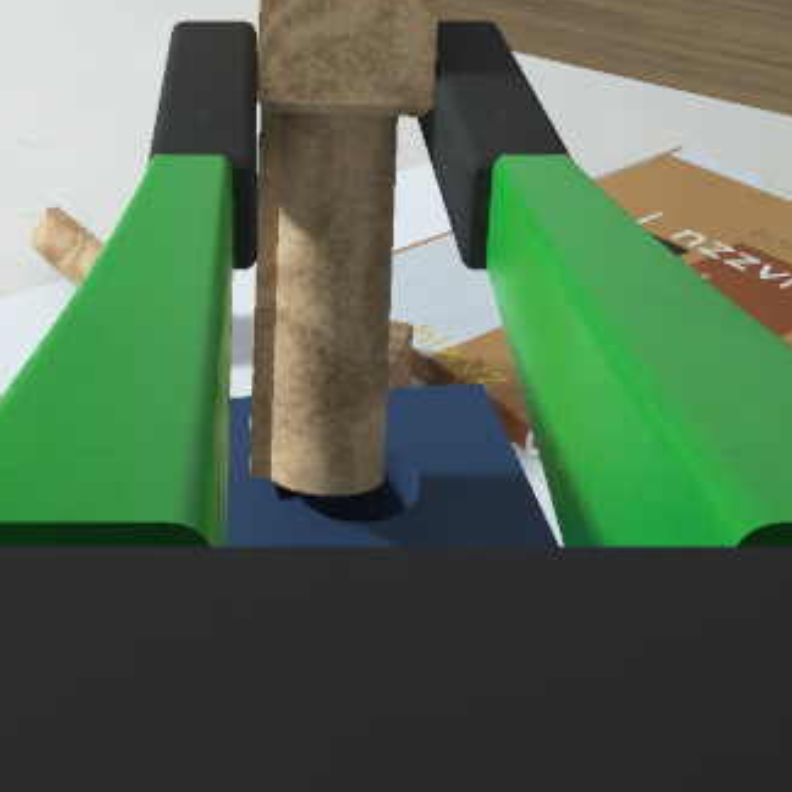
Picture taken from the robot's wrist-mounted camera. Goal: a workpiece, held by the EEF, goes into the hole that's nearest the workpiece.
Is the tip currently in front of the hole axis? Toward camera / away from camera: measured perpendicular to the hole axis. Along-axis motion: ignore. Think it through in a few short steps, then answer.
Tip at (326, 473), hole at (356, 480)
Gap along the axis ≈ 3.9 mm
Pushed straight in, it lands at (325, 506)
Its miss has a component of 27.3 px toward the viewer
Scale that way ≈ 6.43 px/mm
Offset = 27.3 / 6.43 = 4.2 mm
Answer: Yes
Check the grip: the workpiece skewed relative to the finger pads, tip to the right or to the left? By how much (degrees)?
2 deg left
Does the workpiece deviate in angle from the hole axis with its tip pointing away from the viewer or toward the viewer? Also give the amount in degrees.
16 deg toward
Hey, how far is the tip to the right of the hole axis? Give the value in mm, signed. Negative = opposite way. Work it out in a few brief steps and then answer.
Tip at (326, 473), hole at (356, 480)
Gap along the axis ≈ 3.9 mm
Pushed straight in, it lands at (325, 506)
Its miss has a component of 30.4 px to the left
Scale that way ≈ 10.18 px/mm
Offset = 30.4 / 10.18 = 3.0 mm
Answer: -3.0
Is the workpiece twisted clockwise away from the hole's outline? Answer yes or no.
Yes
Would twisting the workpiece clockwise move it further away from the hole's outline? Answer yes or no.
Yes
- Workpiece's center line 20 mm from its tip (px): (333, 268)
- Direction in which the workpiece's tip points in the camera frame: [-0.03, 1.00, 0.08]
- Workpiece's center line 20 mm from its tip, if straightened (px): (330, 289)
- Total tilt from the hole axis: 16 deg
